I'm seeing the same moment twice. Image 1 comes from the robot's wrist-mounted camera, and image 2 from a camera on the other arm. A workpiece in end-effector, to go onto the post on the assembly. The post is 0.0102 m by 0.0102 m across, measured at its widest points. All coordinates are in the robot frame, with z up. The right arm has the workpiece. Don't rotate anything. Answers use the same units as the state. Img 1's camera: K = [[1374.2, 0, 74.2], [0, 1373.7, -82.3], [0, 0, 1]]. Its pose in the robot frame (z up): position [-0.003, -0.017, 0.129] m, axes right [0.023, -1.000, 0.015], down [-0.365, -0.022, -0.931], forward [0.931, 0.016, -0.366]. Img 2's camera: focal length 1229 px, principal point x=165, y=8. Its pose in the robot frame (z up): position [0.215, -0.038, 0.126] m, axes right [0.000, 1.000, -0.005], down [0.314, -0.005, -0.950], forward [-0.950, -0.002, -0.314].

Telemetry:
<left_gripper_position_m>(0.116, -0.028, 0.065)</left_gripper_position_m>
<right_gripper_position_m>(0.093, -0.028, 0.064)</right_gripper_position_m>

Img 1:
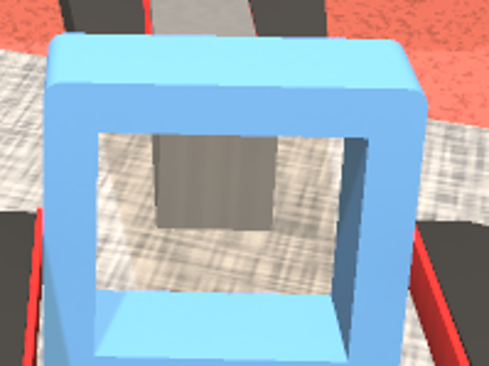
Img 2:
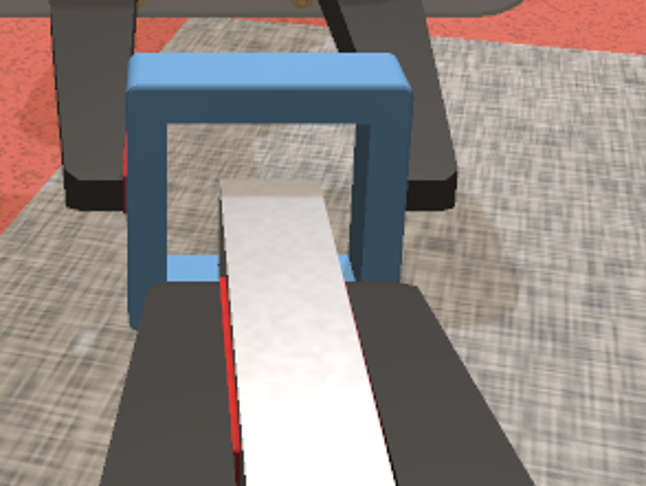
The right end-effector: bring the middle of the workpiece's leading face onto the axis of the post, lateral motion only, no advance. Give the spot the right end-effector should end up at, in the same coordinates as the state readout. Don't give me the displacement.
(0.093, -0.028, 0.064)
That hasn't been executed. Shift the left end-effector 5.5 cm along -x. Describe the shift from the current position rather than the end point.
(-0.055, 0.000, 0.000)
